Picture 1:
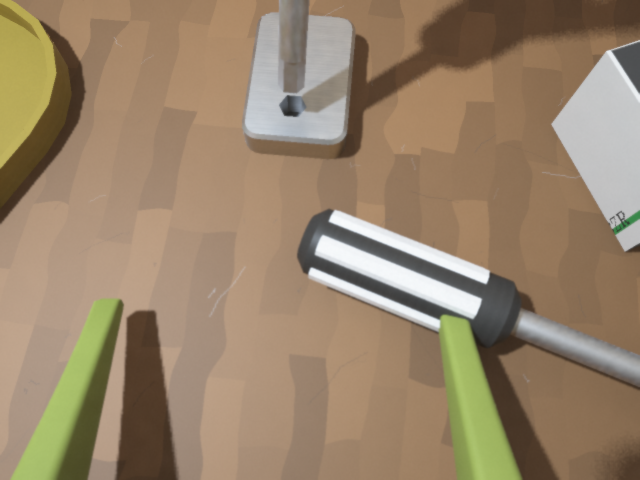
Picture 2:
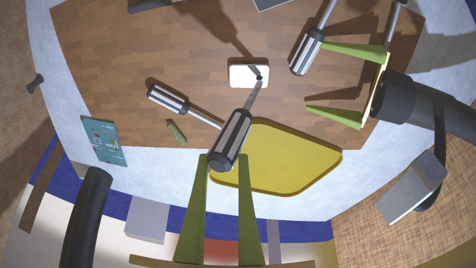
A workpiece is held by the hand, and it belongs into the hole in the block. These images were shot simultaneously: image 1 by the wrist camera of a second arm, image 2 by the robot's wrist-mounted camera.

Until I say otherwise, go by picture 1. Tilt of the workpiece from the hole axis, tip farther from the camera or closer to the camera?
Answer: closer
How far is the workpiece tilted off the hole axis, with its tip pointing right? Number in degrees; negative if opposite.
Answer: -5.5
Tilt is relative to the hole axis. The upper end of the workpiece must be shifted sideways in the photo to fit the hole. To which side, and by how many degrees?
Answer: Left, 5.5°
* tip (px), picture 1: [291, 87]
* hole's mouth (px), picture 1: [292, 106]
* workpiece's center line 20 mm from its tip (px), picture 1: [293, 18]
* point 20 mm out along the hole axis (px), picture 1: [289, 61]
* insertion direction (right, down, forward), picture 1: [0.00, 0.32, 0.95]
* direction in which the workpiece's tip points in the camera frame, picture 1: [-0.07, 0.61, 0.79]
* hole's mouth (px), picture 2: [259, 77]
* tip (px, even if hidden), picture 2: [260, 82]
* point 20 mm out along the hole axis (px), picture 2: [261, 88]
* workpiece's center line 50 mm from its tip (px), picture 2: [246, 109]
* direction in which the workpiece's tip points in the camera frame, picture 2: [0.32, -0.66, 0.68]
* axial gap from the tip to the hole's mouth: 9.2 mm
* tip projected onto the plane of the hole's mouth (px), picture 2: [259, 77]
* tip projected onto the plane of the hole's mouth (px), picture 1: [292, 106]
